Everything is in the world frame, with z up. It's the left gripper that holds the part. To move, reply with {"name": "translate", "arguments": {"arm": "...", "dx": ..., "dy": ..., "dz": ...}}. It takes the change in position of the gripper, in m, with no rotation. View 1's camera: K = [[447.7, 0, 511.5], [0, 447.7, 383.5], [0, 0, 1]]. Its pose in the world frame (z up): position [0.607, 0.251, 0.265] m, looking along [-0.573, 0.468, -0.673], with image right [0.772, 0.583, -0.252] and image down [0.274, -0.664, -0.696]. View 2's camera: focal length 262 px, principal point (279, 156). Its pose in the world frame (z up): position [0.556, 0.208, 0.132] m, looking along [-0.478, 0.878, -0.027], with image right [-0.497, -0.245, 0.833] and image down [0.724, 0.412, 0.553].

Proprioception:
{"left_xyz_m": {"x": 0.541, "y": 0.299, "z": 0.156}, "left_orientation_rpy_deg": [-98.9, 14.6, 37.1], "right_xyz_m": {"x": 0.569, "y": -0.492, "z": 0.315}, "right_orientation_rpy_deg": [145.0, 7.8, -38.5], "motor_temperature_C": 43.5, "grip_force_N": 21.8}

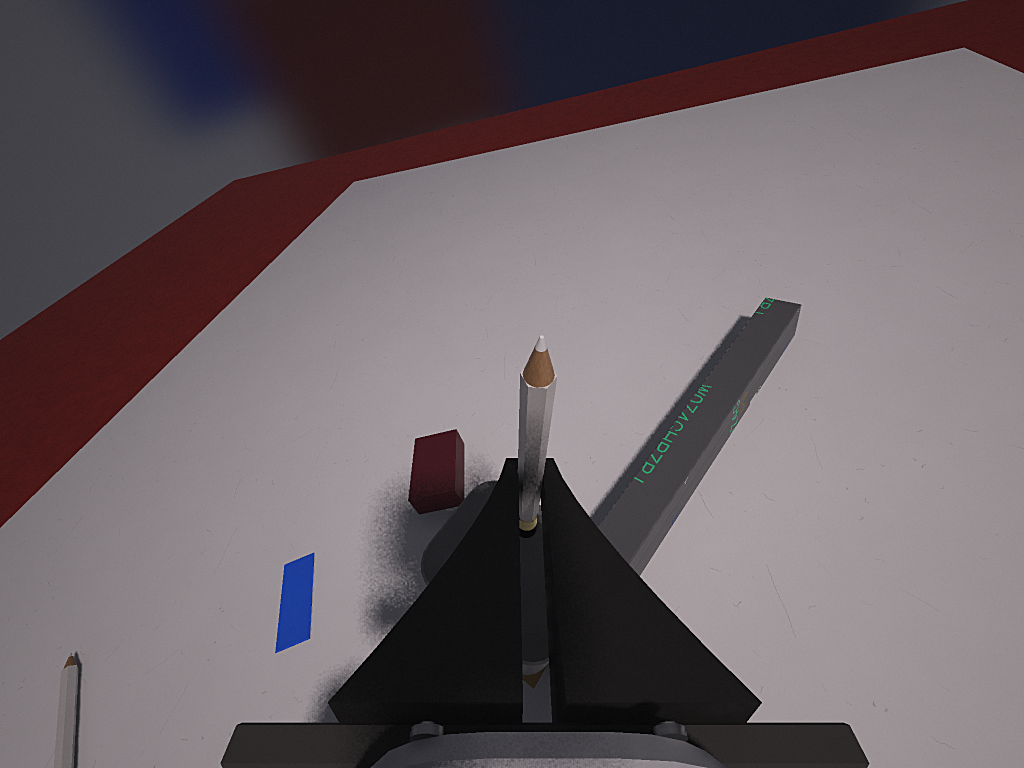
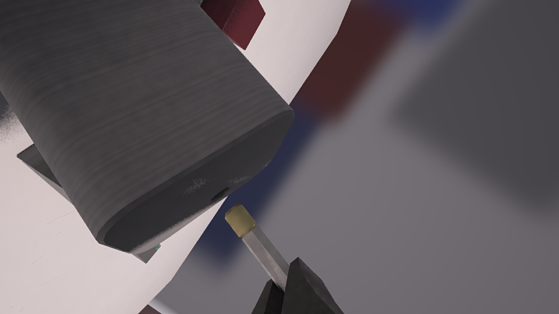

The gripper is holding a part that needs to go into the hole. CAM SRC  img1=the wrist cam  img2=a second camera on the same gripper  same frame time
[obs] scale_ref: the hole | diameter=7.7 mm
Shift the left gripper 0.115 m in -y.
{"name": "translate", "arguments": {"arm": "left", "dx": 0.000, "dy": -0.115, "dz": 0.000}}
